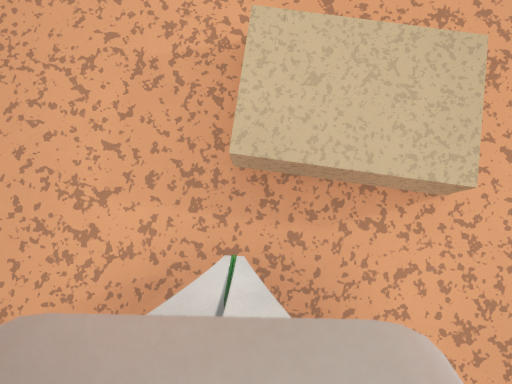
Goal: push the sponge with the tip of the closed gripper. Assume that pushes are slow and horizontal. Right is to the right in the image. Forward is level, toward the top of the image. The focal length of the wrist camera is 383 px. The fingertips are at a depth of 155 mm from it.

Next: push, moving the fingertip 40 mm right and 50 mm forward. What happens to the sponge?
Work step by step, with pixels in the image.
The push goes from [234, 260] to [329, 139].
In the image, it goes mostly up.
The center of mass is at [352, 104].
The push's line passes through the center of mass.
Pushing up, through the center of mass, slides it with almost no turn.
Answer: It slides along with almost no turn.

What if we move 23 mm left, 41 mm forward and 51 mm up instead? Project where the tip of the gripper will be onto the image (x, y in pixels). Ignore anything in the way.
[142, 127]
